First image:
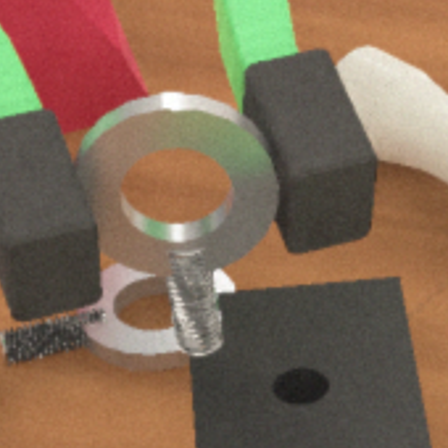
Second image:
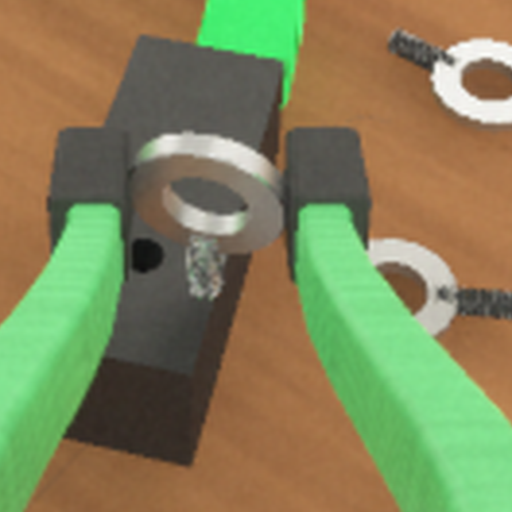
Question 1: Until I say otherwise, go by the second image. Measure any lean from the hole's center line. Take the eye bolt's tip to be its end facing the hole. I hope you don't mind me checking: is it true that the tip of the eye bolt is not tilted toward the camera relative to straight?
Yes

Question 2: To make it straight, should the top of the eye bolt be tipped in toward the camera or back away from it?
It should be tipped 2 degrees back away from the camera.

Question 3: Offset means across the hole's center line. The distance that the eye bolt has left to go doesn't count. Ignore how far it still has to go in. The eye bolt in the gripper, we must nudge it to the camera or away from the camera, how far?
Away from the camera, 7.5 mm.

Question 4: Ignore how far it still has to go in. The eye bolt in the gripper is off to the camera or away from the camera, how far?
To the camera, 7.5 mm.

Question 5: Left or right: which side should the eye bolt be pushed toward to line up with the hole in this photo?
left

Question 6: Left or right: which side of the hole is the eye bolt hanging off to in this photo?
right

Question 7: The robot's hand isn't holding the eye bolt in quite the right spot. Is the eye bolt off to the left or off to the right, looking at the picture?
It's off to the right.
